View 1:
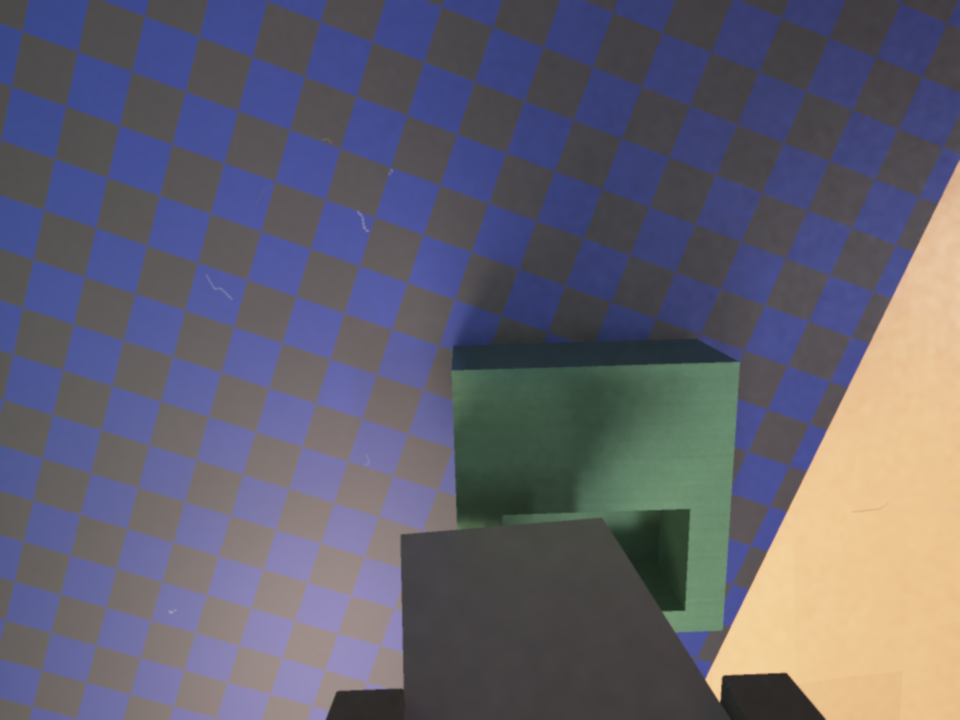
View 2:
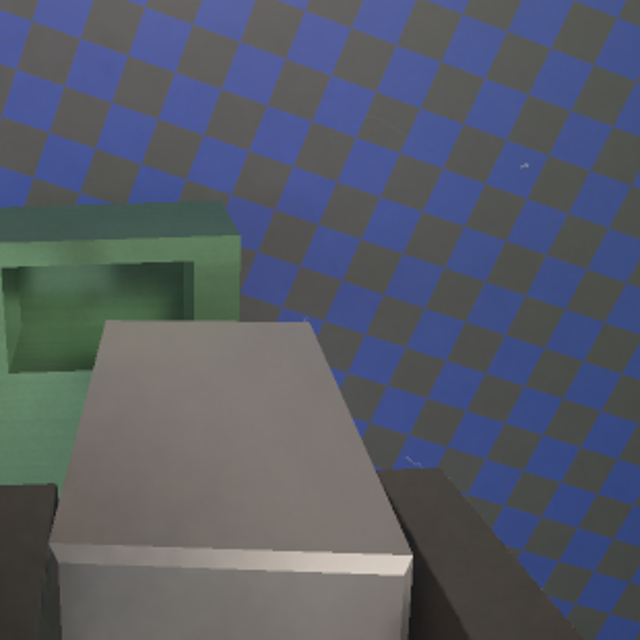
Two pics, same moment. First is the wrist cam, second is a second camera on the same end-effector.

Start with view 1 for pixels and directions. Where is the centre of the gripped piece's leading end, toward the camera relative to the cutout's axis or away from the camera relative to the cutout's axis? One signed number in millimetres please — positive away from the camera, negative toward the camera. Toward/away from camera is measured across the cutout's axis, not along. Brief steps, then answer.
View 1: tip at (502, 575), cutout at (595, 564)
View 2: tip at (206, 373), cutout at (99, 318)
Let g be the gap along the axis, d the offset away from view 1's camera, and s the offset to the right in view 1
s ≈ -18.1 mm
In view 1 it looks -3.7 mm out along the axis: 0.53 g + 0.84 d + 0.1 s = -3.7
In view 2 it looks 9.2 mm out along the axis: 0.45 g - 0.85 d + 0.27 s = 9.2
Solving: g = 12.3 mm, d = -10.0 mm
Final answer: -10.0

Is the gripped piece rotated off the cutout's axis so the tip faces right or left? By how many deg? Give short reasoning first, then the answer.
Tip at (502, 575)
30 mm back along its center line: (536, 695)
If it were straight, that would be at (516, 690)
The difference has a component of 18.6 px right
At about 7.09 px/mm, that's 18.6 / 7.09 = 2.6 mm
Its rear end leans asin(2.6 / 30) = 5° that way, so its tip points left
Final answer: 5° left

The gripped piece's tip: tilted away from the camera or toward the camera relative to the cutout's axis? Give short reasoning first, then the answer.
If it were straight, the gripped piece would be seen about 31° from end-on
It's seen about 34° from end-on
Its rear end leans 34 - 31 = 3° away from the camera, so its tip points toward the camera
Final answer: Toward
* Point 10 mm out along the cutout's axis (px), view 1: (606, 591)
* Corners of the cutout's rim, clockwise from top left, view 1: (502, 515), (690, 508), (685, 610), (504, 617)
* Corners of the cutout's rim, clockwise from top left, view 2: (0, 267), (193, 260), (194, 366), (8, 373)
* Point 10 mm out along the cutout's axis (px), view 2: (98, 342)
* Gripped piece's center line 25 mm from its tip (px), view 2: (212, 458)
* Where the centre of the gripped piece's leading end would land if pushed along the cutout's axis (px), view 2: (198, 340)
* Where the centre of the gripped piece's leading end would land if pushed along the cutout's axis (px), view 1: (498, 542)
